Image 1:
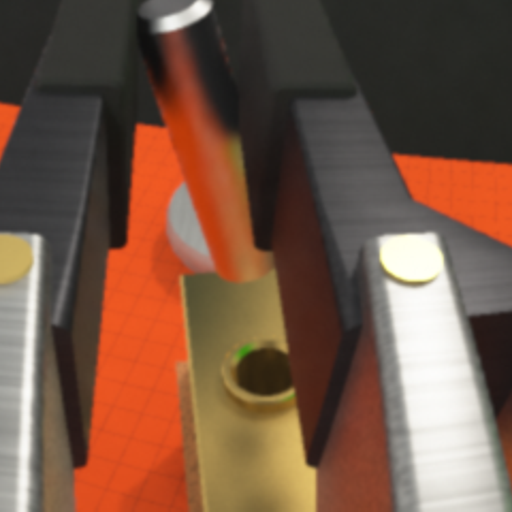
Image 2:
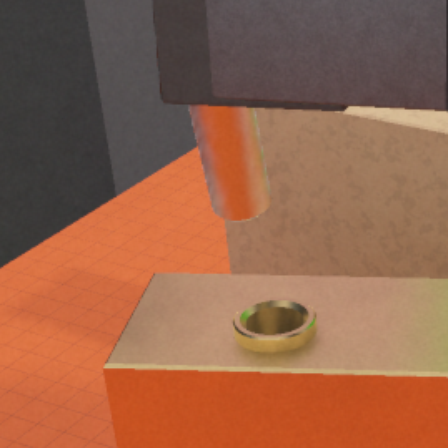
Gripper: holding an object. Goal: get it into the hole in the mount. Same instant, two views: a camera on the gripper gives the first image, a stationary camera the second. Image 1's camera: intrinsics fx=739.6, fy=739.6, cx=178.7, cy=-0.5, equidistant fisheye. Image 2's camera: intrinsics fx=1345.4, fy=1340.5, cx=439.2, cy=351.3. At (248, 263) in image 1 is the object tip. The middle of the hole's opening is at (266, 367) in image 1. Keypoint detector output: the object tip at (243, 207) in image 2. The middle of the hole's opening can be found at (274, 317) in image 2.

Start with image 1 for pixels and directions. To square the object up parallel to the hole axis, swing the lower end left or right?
Left

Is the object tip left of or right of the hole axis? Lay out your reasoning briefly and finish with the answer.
Lower end at (248, 263), hole at (266, 367)
Gap along the axis ≈ 26.3 mm
Pushed straight in, it lands at (249, 356)
Its miss has a component of 16.8 px left
Scale that way ≈ 5.18 px/mm
Offset = 16.8 / 5.18 = 3.2 mm
Answer: Left

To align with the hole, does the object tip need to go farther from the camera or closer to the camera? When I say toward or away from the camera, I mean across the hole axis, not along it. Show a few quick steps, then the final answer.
Image 1: lower end at (248, 263), hole at (266, 367)
Image 2: lower end at (243, 207), hole at (274, 317)
Let g be the gap along the axis, d the offset away from image 1's camera, and s the offset to the right in image 1
s ≈ -3.2 mm
In image 1 it looks 18.2 mm out along the axis: 0.61 g + 0.79 d + 0.01 s = 18.2
In image 2 it looks 21.8 mm out along the axis: 0.87 g + 0.19 d + 0.47 s = 21.8
Solving: g = 26.2 mm, d = 2.9 mm
Answer: Closer

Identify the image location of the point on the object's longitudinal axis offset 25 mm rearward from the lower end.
(213, 149)

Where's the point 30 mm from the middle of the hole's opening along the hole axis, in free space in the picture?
(268, 259)

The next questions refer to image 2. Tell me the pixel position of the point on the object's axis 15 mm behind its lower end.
(229, 143)

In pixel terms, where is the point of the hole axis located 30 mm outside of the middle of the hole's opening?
(261, 184)

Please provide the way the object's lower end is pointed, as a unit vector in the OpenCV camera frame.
[0.07, 0.73, 0.68]

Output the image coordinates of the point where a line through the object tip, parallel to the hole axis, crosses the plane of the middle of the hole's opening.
(255, 323)

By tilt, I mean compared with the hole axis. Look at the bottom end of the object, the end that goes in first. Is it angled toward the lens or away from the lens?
away

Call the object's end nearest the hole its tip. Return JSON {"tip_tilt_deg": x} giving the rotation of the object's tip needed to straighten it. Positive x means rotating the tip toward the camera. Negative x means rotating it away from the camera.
{"tip_tilt_deg": 11}
